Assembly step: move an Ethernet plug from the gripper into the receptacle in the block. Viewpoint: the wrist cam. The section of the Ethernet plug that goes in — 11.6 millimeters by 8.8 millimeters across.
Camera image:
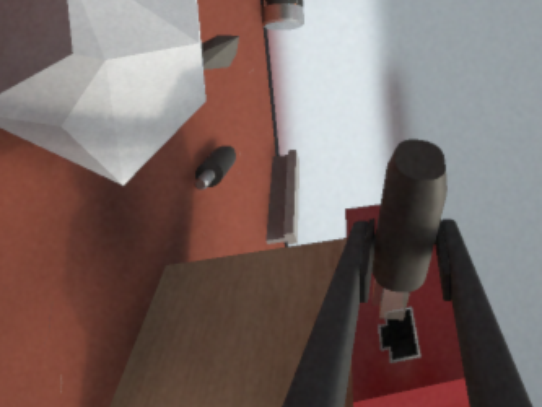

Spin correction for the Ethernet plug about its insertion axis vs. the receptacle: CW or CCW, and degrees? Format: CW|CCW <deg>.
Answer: CCW 9

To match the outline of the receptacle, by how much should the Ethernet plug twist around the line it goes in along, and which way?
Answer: Anticlockwise, 9°.

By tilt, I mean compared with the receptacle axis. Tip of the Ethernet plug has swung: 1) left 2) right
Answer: 1

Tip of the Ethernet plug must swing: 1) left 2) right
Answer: 2

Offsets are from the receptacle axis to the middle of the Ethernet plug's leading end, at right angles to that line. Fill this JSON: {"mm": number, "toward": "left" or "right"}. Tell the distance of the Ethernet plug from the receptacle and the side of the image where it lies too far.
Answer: {"mm": 2.6, "toward": "left"}

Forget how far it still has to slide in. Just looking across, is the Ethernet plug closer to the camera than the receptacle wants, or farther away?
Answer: farther away
